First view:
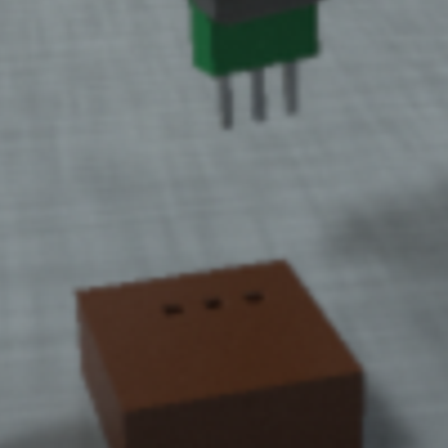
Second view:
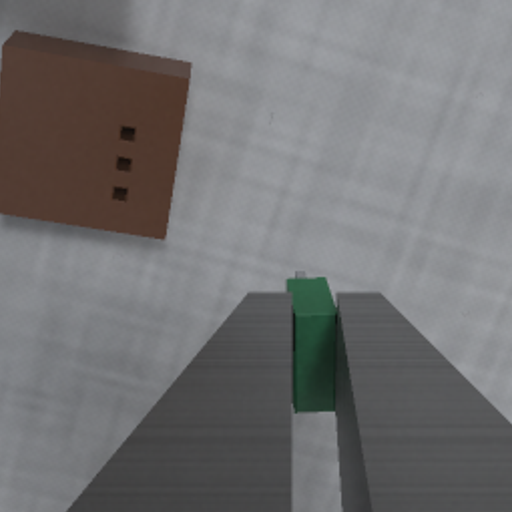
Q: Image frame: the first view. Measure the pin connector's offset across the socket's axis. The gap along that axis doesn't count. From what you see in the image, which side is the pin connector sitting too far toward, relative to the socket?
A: The right
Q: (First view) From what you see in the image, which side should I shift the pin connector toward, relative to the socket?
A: The left
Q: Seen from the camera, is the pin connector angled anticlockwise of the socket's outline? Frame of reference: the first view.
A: Yes
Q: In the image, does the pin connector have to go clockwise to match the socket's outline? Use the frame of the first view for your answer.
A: Yes.
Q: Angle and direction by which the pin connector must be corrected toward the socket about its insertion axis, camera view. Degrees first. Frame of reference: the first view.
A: 11° clockwise
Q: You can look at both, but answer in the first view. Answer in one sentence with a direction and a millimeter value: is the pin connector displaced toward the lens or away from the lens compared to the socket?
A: It is displaced 34.4 mm away from the lens.
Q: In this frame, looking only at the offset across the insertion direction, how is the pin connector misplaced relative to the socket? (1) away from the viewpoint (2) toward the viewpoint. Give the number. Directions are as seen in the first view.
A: 1
